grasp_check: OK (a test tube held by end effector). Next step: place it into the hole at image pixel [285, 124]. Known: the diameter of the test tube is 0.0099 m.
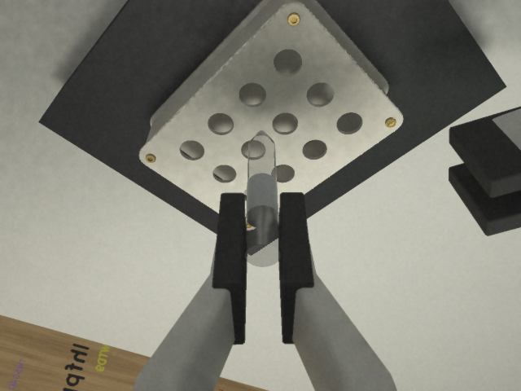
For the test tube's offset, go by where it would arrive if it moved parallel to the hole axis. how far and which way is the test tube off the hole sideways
9.5 mm left

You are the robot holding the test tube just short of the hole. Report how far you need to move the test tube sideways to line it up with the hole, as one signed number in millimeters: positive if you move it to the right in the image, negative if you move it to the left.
+9.5 mm

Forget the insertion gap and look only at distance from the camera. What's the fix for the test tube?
Move it away from the camera.

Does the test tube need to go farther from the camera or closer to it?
Farther from the camera, by 6.5 mm.

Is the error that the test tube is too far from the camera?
No
